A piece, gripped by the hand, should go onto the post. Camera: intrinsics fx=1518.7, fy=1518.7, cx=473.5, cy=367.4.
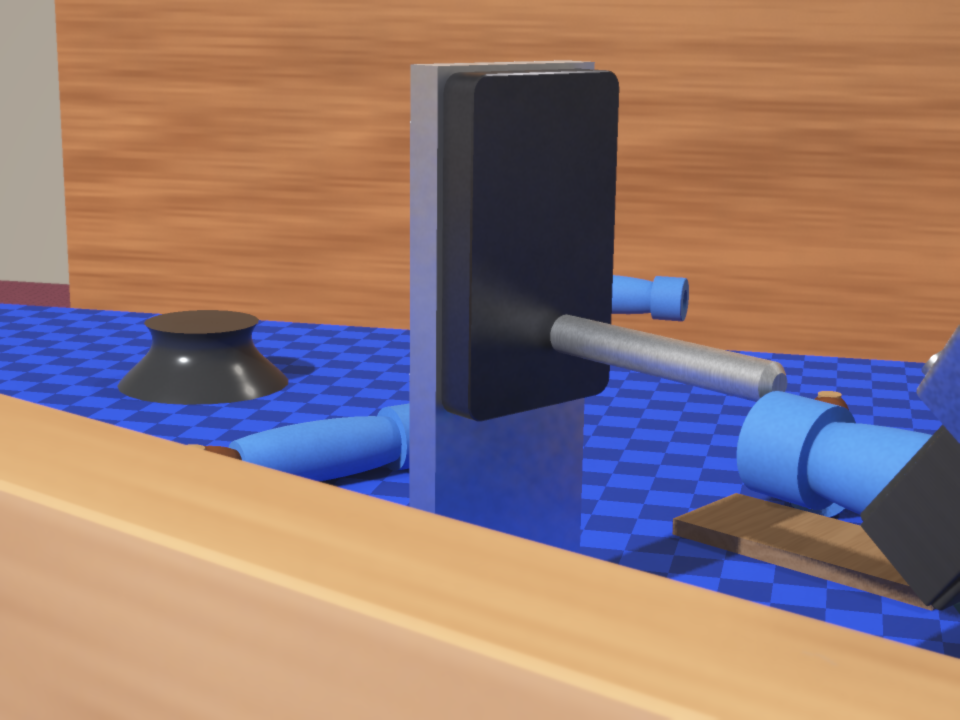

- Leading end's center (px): (767, 441)
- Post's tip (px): (779, 385)
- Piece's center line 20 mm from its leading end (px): (870, 469)
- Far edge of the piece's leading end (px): (794, 447)
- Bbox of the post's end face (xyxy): [772, 373, 787, 397]
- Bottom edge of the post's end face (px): (776, 397)
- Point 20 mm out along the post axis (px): (880, 409)
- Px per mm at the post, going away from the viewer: 3.5
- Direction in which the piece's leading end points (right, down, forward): [-0.69, -0.20, 0.70]
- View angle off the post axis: 54.7 degrees
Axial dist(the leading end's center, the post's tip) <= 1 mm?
Yes
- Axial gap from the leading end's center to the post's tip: 0.5 mm
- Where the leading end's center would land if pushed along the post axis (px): (764, 440)
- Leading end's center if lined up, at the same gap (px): (782, 385)
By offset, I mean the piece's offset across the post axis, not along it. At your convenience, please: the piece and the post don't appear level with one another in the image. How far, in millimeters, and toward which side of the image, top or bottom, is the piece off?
Toward the bottom, 9.7 mm
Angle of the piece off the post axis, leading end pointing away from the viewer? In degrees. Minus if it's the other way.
-2.4
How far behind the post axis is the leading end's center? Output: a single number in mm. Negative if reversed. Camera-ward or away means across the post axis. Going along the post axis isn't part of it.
-0.2
